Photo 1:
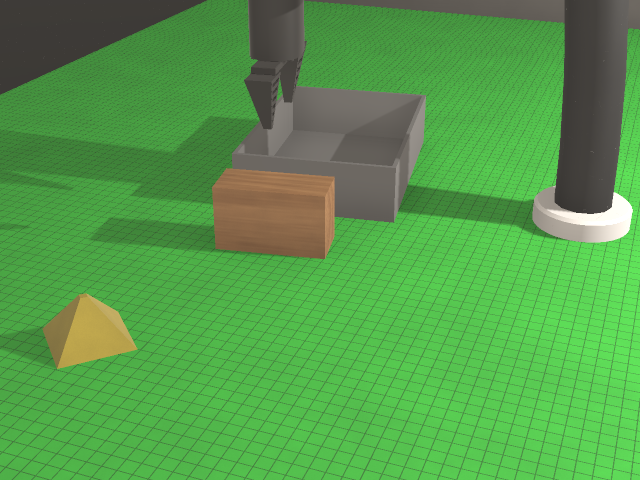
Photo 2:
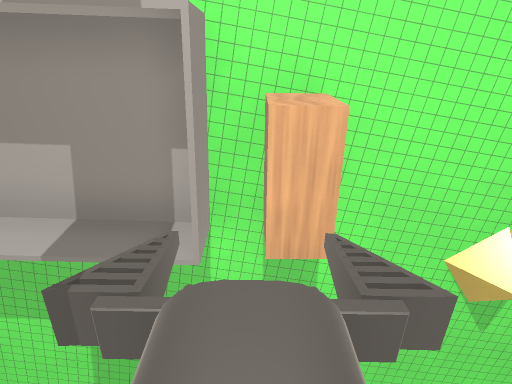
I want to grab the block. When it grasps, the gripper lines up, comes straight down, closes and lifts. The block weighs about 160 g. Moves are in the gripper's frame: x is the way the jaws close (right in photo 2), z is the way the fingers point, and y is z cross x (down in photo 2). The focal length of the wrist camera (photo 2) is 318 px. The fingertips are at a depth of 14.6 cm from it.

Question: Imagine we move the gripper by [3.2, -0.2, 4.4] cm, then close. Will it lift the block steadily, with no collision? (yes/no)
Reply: no

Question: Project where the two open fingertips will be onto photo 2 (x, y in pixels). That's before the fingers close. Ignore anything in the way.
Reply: [250, 195] and [364, 197]
